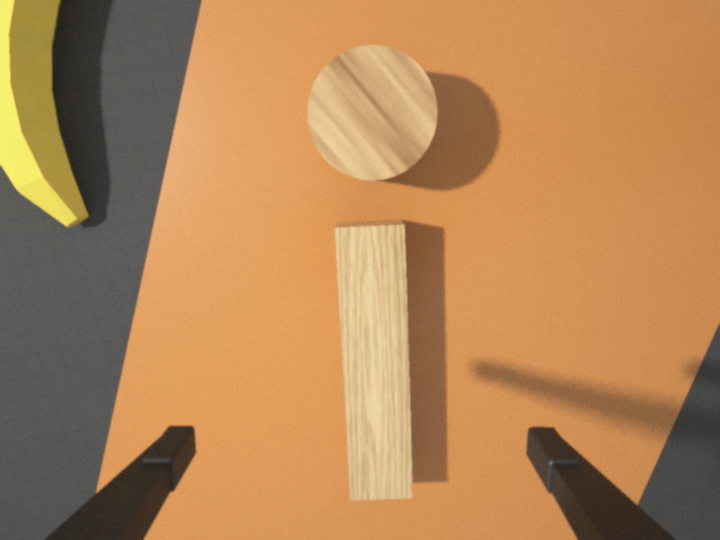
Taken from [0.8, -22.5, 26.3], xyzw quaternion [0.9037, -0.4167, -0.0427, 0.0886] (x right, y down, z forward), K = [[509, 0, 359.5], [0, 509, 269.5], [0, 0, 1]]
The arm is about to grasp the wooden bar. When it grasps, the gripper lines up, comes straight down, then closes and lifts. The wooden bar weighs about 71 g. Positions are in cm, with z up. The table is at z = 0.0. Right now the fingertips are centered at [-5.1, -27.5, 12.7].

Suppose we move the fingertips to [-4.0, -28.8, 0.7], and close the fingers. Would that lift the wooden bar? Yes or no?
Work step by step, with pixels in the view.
Open fingertips: [301, 320] and [485, 320]
Their height above the table: 0.7 cm
Way in: clear.
The fingers overlap it by 1.8 cm from their tips.
Width at the pads: 3.2 cm
Once gripped, the pads press on it head-on.
Weight: about 71 g
Center of mass: [375, 360], 2.0 cm horizontally from the middle of where it's gripped
The pads can hold that.
Answer: Yes

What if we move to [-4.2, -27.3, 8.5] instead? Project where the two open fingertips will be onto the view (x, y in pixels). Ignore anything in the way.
[242, 361] and [502, 362]

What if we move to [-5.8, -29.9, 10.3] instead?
[263, 457] and [540, 458]

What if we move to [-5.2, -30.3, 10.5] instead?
[279, 455] and [560, 456]

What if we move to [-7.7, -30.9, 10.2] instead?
[250, 512] and [520, 513]

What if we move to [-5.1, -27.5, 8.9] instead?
[228, 384] and [492, 385]

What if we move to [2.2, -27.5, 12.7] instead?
[358, 252] and [715, 253]

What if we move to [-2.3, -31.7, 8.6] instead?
[367, 396] and [625, 397]

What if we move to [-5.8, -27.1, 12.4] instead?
[175, 441] and [496, 442]
